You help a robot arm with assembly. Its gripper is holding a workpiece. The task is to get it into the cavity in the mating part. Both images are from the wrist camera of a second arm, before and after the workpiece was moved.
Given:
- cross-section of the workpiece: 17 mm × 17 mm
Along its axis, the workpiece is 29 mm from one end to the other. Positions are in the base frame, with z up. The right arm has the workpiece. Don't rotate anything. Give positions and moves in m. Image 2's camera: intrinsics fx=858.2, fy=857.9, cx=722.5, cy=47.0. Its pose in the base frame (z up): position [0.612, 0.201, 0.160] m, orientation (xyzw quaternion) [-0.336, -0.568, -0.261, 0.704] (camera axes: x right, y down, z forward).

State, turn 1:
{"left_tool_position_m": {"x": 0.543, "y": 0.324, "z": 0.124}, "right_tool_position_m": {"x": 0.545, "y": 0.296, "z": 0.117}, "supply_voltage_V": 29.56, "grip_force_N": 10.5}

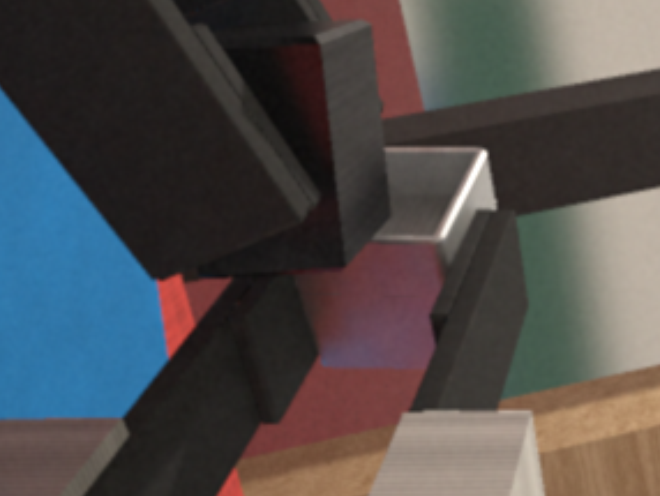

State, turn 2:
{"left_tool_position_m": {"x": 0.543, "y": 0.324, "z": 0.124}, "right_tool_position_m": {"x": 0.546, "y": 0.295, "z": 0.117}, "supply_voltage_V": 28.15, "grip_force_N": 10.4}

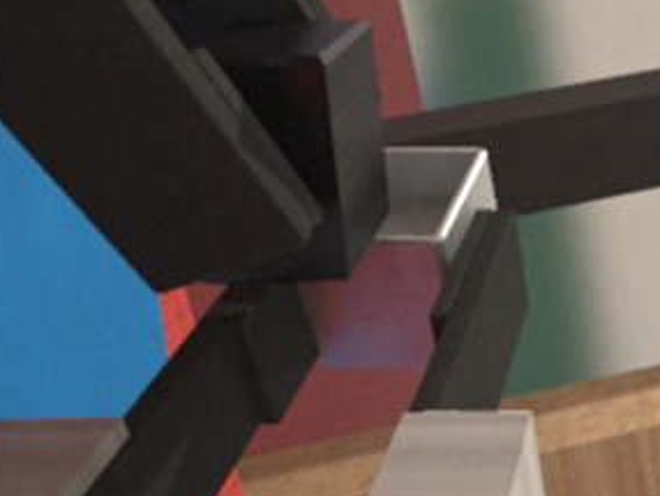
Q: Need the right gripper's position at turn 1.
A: {"x": 0.545, "y": 0.296, "z": 0.117}

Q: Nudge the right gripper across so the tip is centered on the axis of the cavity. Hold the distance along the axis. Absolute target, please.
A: {"x": 0.532, "y": 0.301, "z": 0.125}

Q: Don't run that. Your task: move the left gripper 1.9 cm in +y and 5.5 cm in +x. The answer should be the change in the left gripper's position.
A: {"x": 0.055, "y": 0.019, "z": 0.000}
